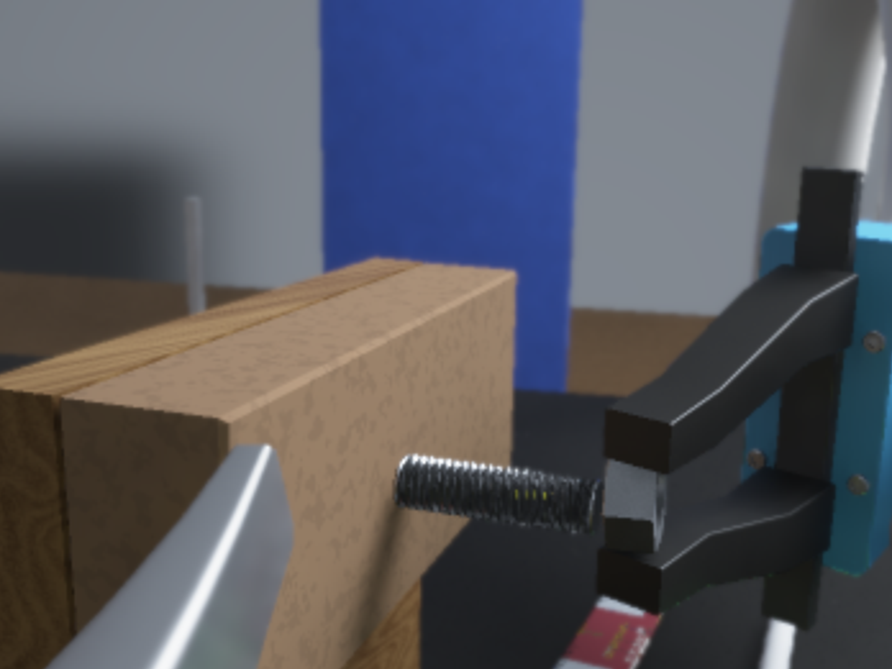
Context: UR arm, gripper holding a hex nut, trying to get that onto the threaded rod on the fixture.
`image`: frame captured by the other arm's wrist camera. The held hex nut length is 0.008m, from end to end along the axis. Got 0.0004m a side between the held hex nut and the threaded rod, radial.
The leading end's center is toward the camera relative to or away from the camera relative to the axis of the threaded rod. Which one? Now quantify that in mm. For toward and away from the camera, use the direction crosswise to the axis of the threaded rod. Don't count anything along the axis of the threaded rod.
Unclear from this view: somewhere between 10.0 mm toward and 1.0 mm away. I'd look again from closer, or from another side.
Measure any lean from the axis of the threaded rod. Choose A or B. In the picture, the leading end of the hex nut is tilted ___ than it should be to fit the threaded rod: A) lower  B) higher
A
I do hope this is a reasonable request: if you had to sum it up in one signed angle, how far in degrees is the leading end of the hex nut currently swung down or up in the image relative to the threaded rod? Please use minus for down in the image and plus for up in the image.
-2°
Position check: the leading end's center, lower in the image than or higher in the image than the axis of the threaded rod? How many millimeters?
2.6 mm higher
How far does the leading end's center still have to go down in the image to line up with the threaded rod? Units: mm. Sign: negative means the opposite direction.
+2.6
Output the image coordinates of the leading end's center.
(611, 494)
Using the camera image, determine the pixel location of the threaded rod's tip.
(598, 508)
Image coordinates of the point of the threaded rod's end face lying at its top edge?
(601, 480)
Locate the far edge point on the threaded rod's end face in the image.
(602, 508)
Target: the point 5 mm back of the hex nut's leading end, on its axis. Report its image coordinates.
(640, 497)
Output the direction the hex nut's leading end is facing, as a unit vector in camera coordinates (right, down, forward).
[-0.97, -0.05, 0.22]
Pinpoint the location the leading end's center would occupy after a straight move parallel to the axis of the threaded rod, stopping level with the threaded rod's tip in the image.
(599, 492)
